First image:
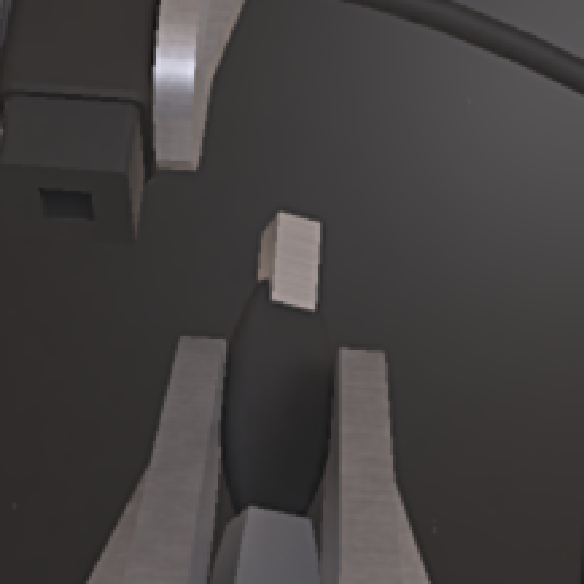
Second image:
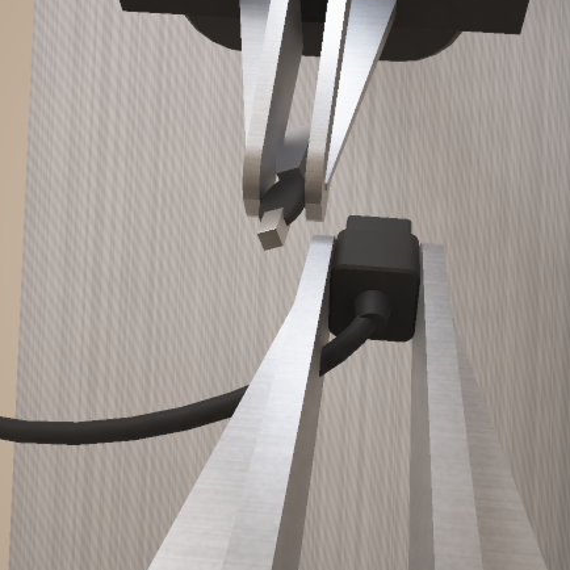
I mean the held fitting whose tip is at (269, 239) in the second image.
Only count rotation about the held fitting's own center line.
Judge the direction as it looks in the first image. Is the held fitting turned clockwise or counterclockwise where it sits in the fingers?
clockwise

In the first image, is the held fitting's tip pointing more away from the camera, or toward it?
away

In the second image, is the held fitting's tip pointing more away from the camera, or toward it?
toward

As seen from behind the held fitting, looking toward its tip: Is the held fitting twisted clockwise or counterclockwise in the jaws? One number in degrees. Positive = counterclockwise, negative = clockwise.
-20

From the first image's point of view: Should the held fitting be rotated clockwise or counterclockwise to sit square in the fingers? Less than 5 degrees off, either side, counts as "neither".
counterclockwise

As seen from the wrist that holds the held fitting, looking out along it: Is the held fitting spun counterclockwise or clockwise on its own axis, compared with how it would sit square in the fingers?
clockwise
